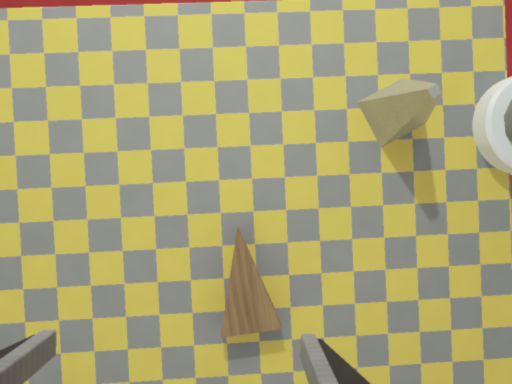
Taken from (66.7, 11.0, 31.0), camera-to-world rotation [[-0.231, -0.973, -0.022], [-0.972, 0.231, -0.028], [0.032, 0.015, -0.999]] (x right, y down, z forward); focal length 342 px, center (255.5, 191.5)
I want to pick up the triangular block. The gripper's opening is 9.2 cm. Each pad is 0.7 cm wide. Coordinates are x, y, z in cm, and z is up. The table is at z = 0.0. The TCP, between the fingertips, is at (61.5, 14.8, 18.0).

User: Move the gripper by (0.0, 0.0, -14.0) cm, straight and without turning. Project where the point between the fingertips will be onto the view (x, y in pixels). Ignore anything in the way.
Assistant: (213, 262)

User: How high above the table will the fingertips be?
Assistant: 4.0 cm

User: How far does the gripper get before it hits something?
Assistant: All the way
